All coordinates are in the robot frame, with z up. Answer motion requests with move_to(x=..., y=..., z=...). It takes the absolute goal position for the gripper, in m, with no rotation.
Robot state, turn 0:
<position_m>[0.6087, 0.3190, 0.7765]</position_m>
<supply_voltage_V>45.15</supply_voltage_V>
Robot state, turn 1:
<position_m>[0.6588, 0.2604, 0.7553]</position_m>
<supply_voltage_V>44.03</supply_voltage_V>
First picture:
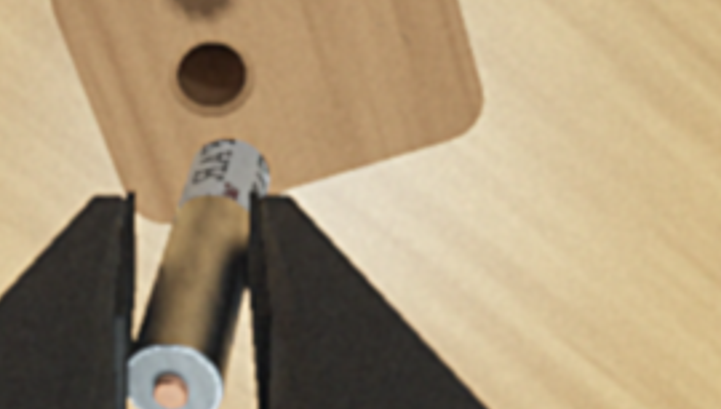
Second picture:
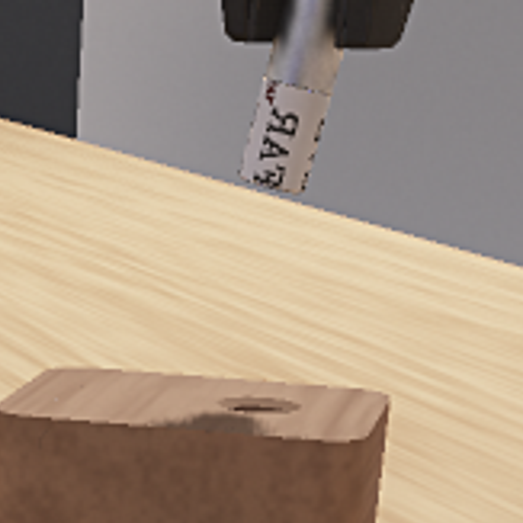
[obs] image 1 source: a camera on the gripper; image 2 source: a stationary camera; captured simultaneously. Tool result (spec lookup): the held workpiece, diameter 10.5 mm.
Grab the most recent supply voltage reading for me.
44.03 V
